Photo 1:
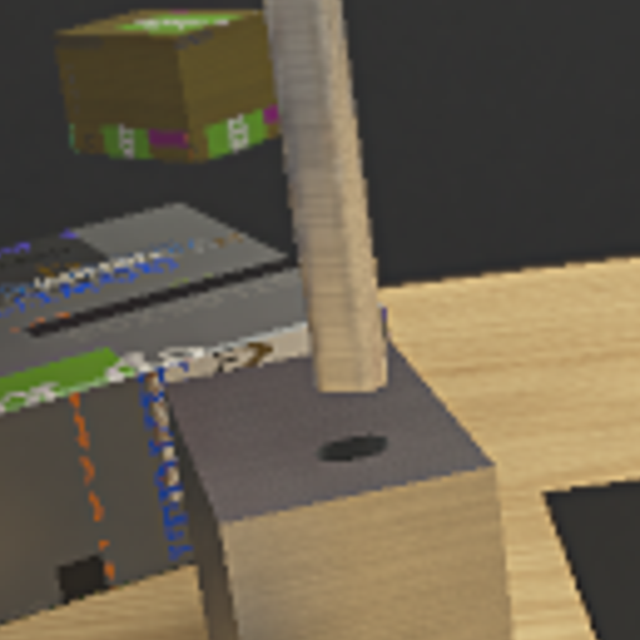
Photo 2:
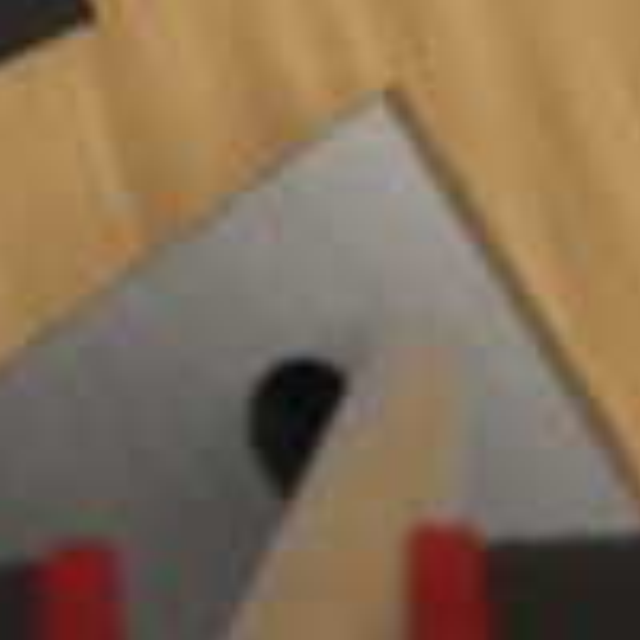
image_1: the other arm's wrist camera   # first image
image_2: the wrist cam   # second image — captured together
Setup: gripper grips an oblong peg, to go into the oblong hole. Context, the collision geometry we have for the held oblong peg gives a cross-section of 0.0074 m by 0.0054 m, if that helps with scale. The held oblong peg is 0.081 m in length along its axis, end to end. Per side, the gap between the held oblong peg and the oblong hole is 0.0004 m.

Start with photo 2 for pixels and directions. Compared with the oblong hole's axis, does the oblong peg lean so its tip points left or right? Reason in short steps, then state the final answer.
Tip at (418, 393)
30 mm back along its center line: (381, 518)
If it were straight, that would be at (403, 516)
The difference has a component of 22.9 px left
At about 26.4 px/mm, that's 22.9 / 26.4 = 0.9 mm
Its rear end leans asin(0.9 / 30) = 2° that way, so its tip points right
So: right

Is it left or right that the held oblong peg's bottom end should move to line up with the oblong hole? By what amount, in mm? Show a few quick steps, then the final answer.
Tip at (418, 393), oblong hole at (313, 438)
Gap along the axis ≈ 9.6 mm
Pushed straight in, it lands at (421, 366)
Its miss has a component of 107.7 px right
Scale that way ≈ 18.72 px/mm
Offset = 107.7 / 18.72 = 5.8 mm
So: left, 5.8 mm

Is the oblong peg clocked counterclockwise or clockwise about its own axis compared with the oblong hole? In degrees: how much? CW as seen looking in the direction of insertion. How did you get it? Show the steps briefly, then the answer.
Across its tip, its midline runs from (363, 395) to (472, 392)
Matched to the oblong hole, that would run from (372, 427) to (462, 360)
So it's rolled about 32° clockwise
So: clockwise, 32 degrees

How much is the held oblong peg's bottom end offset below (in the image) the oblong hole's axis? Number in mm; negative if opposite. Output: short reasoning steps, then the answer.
Tip at (418, 393), oblong hole at (313, 438)
Gap along the axis ≈ 9.6 mm
Pushed straight in, it lands at (421, 366)
Its miss has a component of 72.7 px up in the image
Scale that way ≈ 20.97 px/mm
Offset = 72.7 / 20.97 = 3.5 mm
So: -3.5

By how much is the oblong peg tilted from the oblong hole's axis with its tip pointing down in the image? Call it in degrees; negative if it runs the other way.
0
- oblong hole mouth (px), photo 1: (352, 448)
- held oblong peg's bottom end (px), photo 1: (352, 383)
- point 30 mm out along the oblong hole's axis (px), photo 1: (313, 172)
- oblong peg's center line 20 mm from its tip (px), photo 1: (326, 189)
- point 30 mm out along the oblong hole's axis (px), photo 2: (270, 562)
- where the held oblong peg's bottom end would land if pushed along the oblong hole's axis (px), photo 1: (364, 471)
